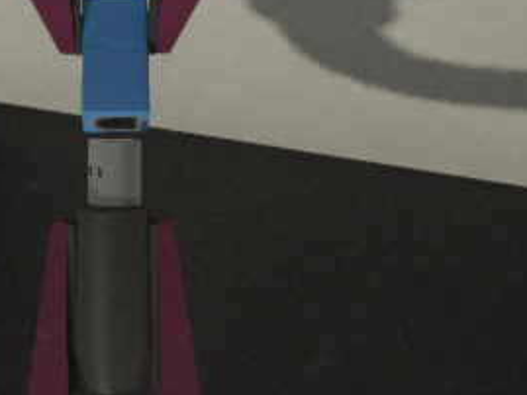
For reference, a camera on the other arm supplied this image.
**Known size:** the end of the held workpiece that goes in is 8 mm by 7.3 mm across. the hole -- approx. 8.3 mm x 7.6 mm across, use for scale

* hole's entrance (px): [115, 123]
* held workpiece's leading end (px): [112, 139]
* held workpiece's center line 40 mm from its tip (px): [113, 361]
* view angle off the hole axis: 75°
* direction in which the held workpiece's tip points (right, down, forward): [0.00, -1.00, 0.06]
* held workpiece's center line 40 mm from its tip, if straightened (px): [114, 371]
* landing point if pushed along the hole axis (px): [112, 120]
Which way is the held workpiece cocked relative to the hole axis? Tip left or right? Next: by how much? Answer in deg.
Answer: 0°
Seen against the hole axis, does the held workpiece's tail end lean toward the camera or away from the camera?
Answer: away
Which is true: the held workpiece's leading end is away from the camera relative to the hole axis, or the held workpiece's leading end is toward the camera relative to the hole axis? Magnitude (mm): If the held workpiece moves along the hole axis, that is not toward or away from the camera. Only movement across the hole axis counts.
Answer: toward, 2.0 mm
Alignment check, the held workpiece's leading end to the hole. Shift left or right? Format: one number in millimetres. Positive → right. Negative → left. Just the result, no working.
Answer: 0.6
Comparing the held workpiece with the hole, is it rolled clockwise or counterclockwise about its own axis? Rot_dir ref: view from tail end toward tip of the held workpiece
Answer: clockwise
